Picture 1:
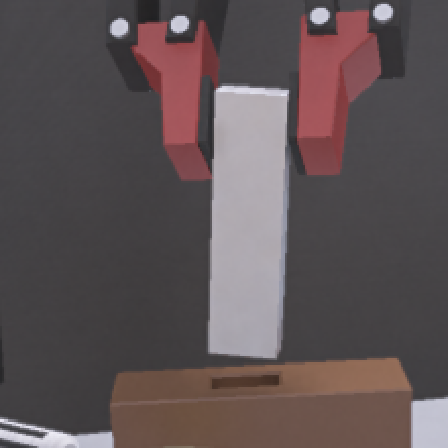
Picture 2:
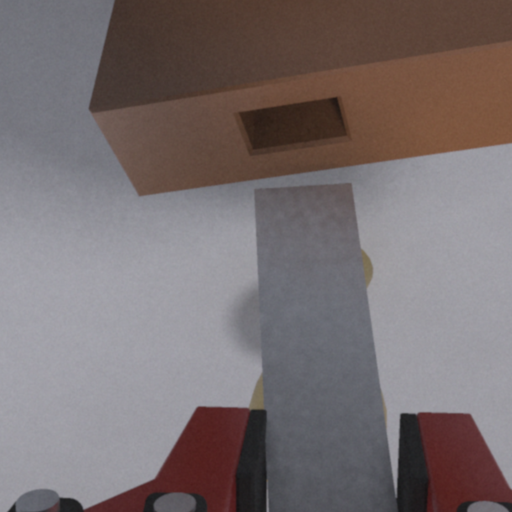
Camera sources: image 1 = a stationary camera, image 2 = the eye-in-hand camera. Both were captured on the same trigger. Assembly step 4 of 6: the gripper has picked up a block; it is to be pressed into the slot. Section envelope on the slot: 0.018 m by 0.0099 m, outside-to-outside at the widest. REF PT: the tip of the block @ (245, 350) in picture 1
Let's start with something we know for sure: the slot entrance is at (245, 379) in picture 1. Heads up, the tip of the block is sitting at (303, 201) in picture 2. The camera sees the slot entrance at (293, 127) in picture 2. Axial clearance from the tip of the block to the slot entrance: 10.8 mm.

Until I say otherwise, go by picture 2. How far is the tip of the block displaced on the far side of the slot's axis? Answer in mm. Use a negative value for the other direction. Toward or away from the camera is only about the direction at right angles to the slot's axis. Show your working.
Picture 2: leading end at (303, 201), slot at (293, 127)
Picture 1: leading end at (245, 350), slot at (245, 379)
Let g be the gap along the axis, d the offset away from picture 2's camera, and s the offset to the right in picture 2
s ≈ 2.0 mm
In picture 2 it looks 13.4 mm out along the axis: 0.71 g + 0.71 d - 0.01 s = 13.4
In picture 1 it looks 7.3 mm out along the axis: 0.94 g - 0.33 d - 0.07 s = 7.3
Solving: g = 10.8 mm, d = 8.1 mm
Answer: 8.1
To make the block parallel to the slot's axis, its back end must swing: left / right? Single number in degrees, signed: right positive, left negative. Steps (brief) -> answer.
Leading end at (303, 201)
50 mm back along its center line: (327, 466)
If it were straight, that would be at (300, 466)
The difference has a component of 27.1 px right
At about 6.92 px/mm, that's 27.1 / 6.92 = 3.9 mm
Its back end leans asin(3.9 / 50) = 4° that way, so its leading end points left
Answer: -4
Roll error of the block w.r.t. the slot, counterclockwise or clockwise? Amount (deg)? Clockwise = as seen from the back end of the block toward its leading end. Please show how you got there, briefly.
Across its leading end, its midline runs from (255, 204) to (350, 198)
Matched to the slot, that would run from (257, 210) to (350, 192)
So it's rolled about 12° clockwise
Answer: clockwise, 12°
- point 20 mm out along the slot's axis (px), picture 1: (242, 307)
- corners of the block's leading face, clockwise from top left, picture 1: (215, 342), (281, 348), (275, 359), (208, 353)
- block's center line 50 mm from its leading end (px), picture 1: (252, 156)
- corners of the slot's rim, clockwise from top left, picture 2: (238, 115), (337, 100), (347, 138), (252, 152)
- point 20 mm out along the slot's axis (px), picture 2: (291, 212)
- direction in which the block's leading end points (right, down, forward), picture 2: [-0.08, -0.78, 0.62]
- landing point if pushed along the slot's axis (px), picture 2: (303, 158)
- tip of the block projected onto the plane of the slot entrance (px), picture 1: (246, 390)
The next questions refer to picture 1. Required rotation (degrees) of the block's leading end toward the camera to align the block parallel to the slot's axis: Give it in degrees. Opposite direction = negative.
1
